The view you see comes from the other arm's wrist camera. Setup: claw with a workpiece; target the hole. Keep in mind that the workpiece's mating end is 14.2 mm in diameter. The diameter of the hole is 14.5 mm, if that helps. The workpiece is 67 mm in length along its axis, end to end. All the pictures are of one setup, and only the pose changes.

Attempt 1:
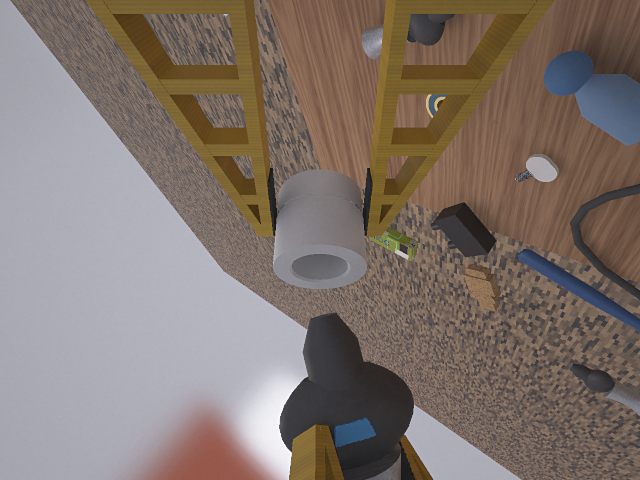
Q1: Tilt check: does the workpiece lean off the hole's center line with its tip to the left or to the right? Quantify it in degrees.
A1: Left, 13.9°

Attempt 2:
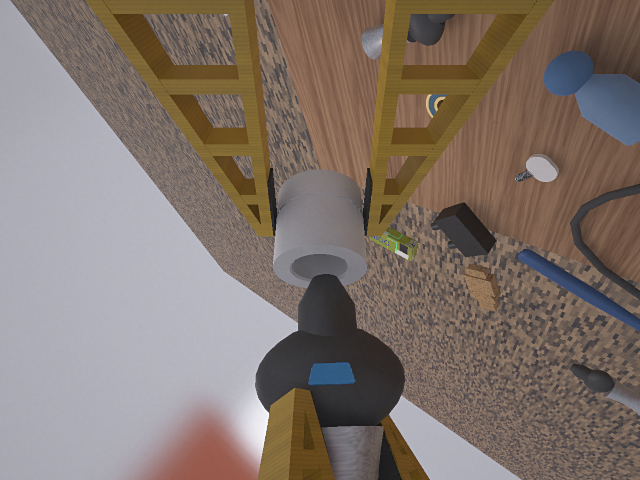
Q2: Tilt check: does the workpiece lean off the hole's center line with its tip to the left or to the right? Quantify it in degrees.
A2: Left, 2.4°

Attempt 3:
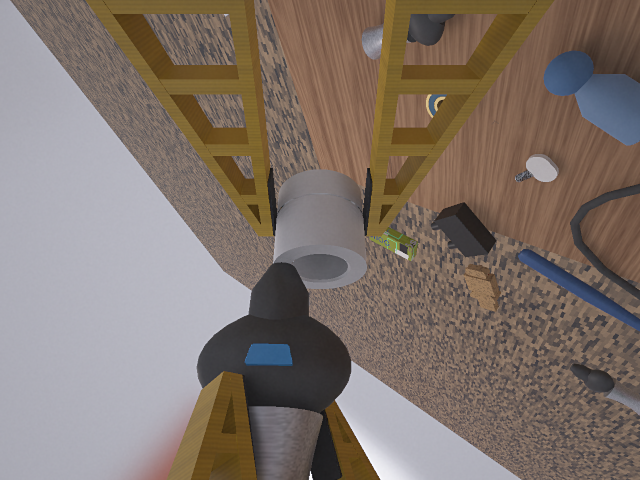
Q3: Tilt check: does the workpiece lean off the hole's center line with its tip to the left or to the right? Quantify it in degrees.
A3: Right, 0.8°

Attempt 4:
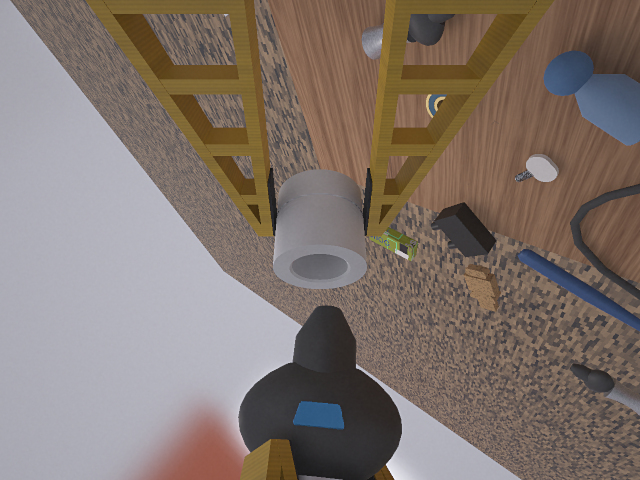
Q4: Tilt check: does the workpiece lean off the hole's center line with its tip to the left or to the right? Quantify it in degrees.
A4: Right, 4.9°
